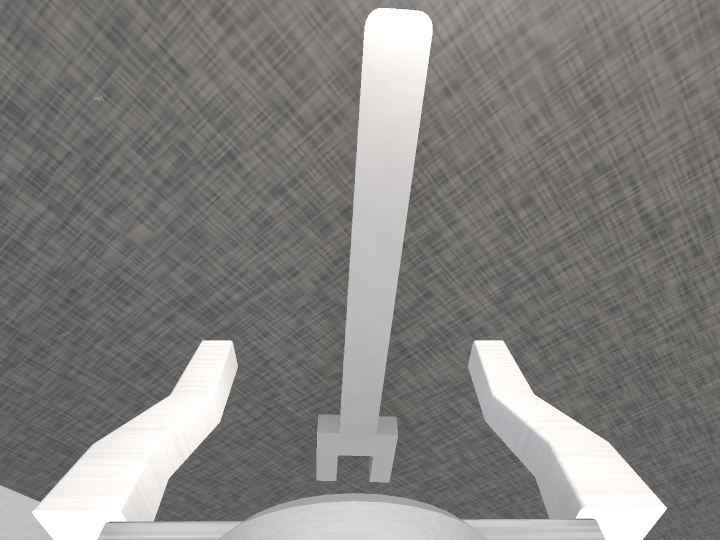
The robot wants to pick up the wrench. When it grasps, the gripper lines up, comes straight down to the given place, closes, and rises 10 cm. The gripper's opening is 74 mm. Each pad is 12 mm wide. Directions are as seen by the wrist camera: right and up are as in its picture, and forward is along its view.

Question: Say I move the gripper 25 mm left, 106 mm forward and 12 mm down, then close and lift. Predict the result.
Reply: A finger hits the wrench on the way in.
